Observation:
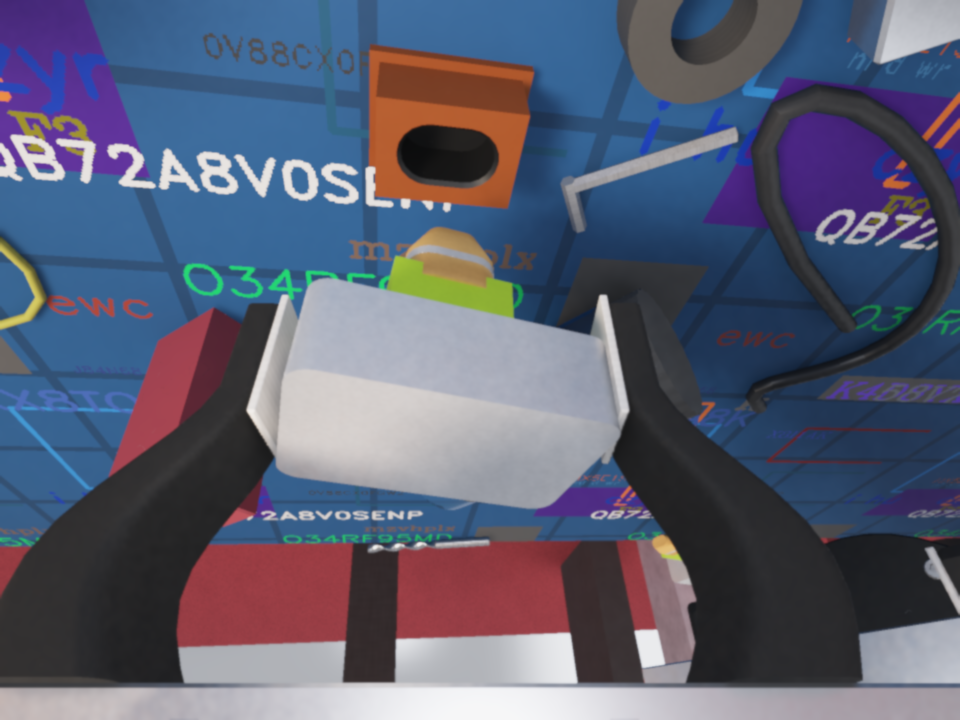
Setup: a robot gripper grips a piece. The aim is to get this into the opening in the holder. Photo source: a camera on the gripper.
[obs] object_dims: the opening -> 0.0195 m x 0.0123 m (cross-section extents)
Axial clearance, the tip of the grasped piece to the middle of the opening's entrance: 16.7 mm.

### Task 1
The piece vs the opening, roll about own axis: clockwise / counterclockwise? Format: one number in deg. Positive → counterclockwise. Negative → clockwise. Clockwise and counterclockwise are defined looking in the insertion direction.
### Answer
-9
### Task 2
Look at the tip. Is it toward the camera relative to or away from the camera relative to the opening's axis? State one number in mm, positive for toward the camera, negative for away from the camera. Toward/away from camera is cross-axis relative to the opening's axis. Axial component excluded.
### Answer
-7.9
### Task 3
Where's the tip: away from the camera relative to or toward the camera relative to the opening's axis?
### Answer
Away
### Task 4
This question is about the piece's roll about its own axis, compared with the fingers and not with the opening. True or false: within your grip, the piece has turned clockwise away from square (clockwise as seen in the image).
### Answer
True
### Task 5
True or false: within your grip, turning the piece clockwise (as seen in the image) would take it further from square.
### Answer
True
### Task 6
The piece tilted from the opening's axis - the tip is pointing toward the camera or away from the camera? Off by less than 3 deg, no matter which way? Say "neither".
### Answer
neither
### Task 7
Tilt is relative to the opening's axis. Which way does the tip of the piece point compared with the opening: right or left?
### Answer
Right
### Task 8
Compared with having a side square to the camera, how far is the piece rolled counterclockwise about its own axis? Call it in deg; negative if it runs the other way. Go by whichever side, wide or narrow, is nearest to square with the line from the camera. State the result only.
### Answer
-13
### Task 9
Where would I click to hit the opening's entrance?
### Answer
(448, 158)
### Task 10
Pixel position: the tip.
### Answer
(451, 241)
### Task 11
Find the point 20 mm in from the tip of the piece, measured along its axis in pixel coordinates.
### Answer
(447, 315)
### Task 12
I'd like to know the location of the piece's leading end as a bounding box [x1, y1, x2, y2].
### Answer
[425, 226, 476, 255]
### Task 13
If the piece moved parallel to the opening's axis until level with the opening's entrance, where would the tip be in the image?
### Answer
(448, 190)
